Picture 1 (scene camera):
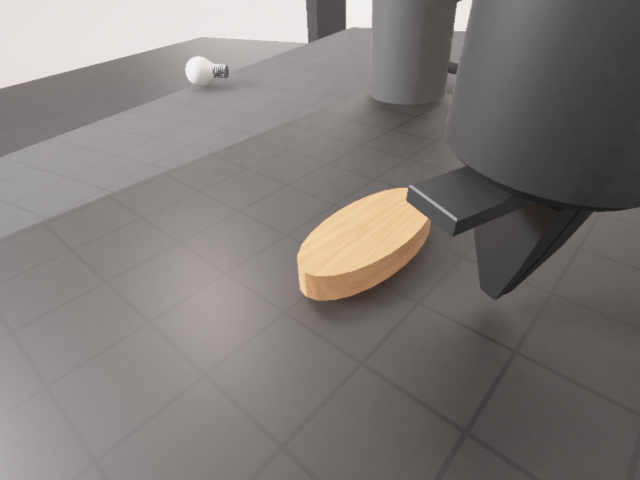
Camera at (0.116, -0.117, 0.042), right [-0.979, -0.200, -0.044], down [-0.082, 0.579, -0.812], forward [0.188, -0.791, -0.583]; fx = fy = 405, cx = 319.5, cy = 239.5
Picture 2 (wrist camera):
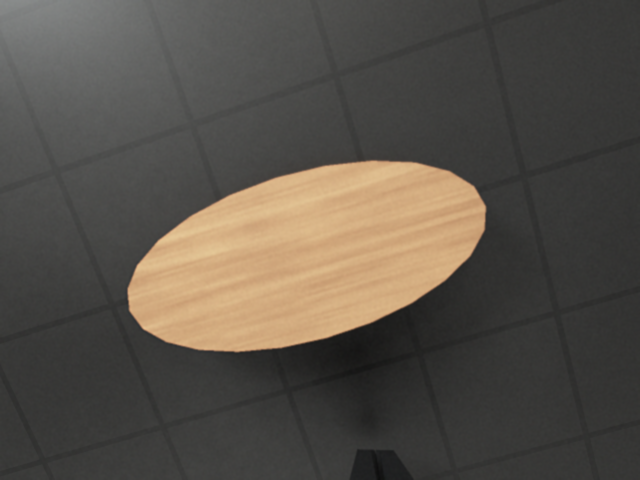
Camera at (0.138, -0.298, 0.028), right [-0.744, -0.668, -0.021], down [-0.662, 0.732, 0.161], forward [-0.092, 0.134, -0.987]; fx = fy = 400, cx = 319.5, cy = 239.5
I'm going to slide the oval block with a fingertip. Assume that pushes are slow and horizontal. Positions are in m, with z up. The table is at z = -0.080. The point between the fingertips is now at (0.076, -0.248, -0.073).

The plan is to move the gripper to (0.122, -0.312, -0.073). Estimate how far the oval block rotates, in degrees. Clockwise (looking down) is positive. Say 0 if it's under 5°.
-36

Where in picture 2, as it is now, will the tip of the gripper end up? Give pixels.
(411, 176)

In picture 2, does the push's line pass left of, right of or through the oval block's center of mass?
Right of it

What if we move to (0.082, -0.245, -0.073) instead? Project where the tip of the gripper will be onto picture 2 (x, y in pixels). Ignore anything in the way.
(348, 451)

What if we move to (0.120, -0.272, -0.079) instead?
(313, 290)
